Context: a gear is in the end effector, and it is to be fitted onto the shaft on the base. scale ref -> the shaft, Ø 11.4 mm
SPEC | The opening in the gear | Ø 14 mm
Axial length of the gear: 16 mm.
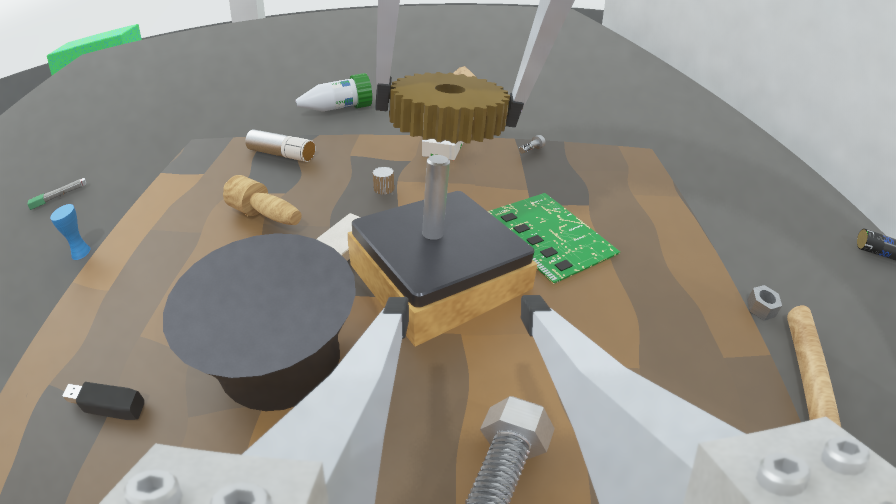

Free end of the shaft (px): (438, 159)
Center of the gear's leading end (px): (447, 119)
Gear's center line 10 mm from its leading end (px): (449, 99)
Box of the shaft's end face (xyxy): [428, 154, 448, 163]
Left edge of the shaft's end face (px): (428, 158)
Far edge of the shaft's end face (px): (438, 155)
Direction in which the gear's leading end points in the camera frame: [-0.08, 0.80, 0.60]
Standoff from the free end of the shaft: 19.9 mm
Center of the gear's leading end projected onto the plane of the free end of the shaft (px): (444, 157)

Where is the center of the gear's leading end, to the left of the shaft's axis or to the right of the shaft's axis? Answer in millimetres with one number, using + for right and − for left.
2.7

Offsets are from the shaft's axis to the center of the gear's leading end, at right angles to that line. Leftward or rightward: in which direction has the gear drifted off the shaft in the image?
Rightward

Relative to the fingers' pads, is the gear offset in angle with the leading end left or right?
Right

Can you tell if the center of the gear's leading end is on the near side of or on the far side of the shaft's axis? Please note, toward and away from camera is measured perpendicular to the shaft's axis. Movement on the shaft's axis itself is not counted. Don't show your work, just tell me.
Far side
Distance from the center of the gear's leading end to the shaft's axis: 3.6 mm
